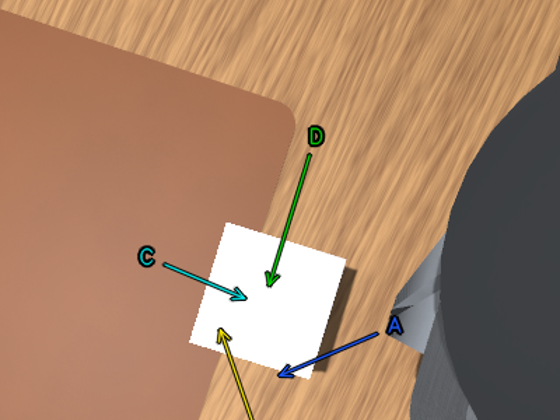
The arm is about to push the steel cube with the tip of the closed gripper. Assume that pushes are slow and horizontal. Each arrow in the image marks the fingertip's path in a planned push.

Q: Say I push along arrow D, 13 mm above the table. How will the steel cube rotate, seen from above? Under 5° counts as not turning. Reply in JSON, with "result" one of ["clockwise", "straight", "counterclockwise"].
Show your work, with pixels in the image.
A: The push goes from [309, 154] to [269, 285].
In the image, it goes mostly down.
The center of mass is at [264, 304].
The push's line passes through the center of mass.
Pushing down, through the center of mass, slides it with almost no turn.
Answer: {"result": "straight"}
